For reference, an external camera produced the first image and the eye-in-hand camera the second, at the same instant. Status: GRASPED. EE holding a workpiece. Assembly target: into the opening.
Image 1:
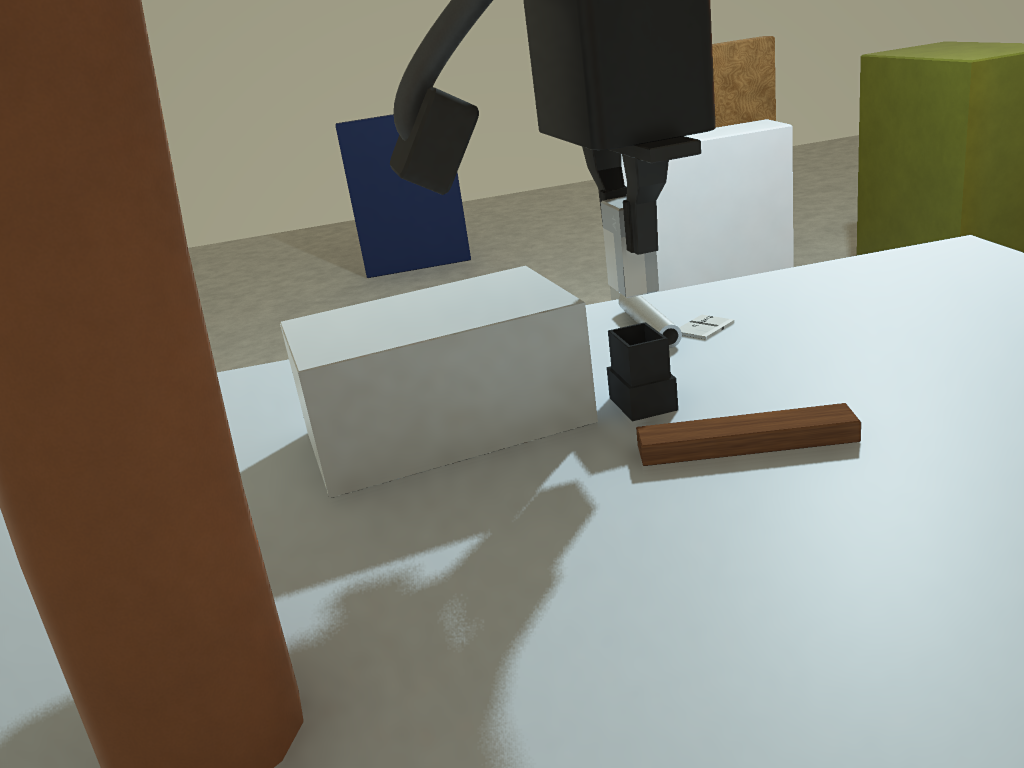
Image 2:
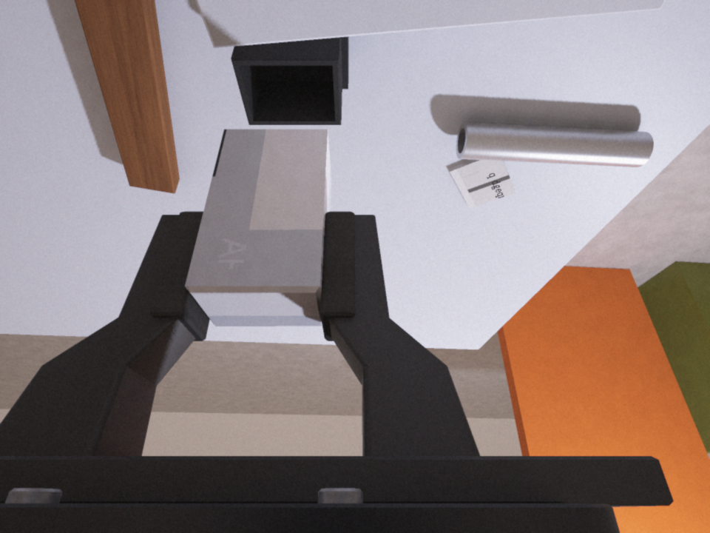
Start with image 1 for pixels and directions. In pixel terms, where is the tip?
(633, 289)
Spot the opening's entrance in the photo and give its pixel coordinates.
(637, 334)
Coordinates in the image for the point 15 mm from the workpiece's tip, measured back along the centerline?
(630, 260)
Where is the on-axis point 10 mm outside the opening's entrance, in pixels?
(635, 315)
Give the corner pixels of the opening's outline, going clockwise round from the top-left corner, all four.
(612, 330), (644, 323), (663, 337), (630, 345)
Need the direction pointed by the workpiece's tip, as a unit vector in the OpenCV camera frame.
[0.13, 0.91, 0.39]
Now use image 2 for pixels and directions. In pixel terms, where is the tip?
(281, 154)
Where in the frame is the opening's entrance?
(290, 95)
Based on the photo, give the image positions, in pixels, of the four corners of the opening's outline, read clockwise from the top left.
(238, 65), (332, 65), (335, 121), (253, 121)
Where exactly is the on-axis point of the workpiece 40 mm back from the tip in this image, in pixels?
(263, 293)
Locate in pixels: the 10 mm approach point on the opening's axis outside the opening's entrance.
(287, 118)
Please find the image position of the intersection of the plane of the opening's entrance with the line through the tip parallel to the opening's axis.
(290, 94)
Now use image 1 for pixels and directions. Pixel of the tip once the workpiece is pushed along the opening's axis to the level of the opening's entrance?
(637, 334)
